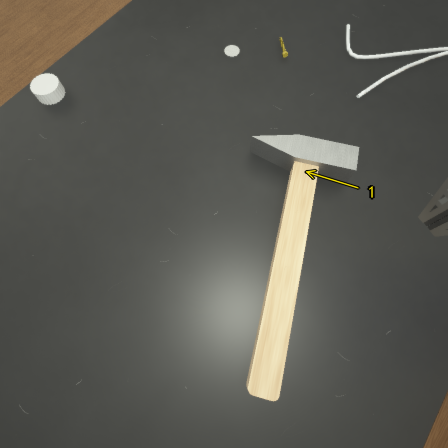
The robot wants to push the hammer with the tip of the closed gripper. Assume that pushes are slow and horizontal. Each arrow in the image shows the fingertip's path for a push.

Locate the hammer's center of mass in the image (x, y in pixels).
(308, 168)
